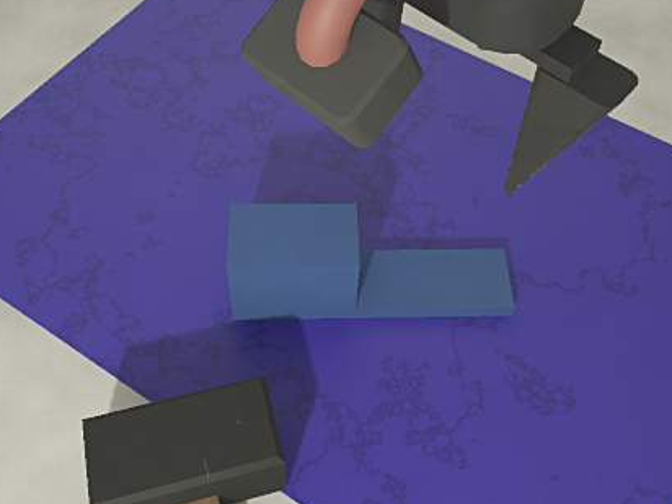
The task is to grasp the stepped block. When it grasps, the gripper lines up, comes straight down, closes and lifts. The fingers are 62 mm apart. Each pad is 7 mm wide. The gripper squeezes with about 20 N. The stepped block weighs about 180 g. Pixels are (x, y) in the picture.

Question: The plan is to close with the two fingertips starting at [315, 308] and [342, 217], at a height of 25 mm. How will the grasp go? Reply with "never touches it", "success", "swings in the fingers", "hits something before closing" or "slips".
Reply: success
